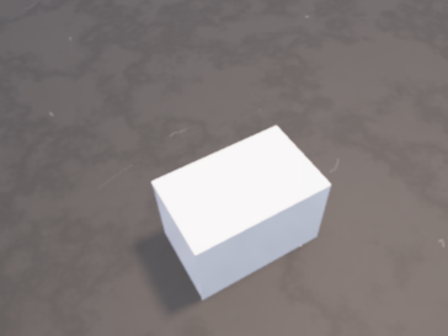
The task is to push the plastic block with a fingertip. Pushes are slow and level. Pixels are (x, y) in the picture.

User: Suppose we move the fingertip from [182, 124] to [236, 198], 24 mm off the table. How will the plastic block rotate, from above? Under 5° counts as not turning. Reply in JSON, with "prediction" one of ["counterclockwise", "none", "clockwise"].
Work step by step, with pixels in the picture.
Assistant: In the picture, it goes mostly down.
The center of mass is at [240, 211]. Projected to the push's height, it's at [240, 204].
The push's line passes through the center of mass.
Pushing down, through the center of mass, slides it with almost no turn.
Answer: {"prediction": "none"}
